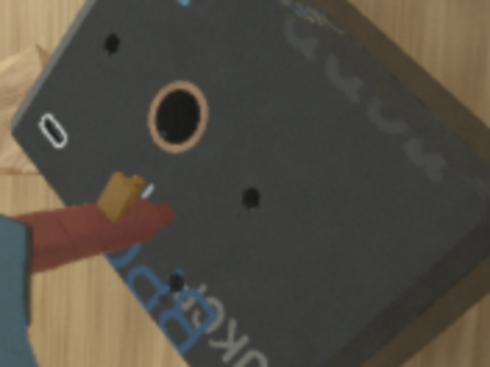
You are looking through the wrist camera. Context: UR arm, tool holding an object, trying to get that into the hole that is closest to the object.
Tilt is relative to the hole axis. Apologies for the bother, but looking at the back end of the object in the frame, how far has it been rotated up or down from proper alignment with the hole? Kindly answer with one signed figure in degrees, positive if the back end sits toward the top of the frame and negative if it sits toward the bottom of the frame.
-9°
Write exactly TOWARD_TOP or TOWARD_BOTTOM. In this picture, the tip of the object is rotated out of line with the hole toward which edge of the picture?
TOWARD_TOP
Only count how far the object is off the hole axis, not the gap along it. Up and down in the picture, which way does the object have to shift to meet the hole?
Up
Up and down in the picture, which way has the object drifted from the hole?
Down
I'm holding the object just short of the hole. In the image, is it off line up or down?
down
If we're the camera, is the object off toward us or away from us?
away from us
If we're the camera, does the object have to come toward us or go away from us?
toward us
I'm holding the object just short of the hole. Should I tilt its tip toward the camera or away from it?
Away from the camera.
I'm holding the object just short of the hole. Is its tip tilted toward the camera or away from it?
Toward the camera.
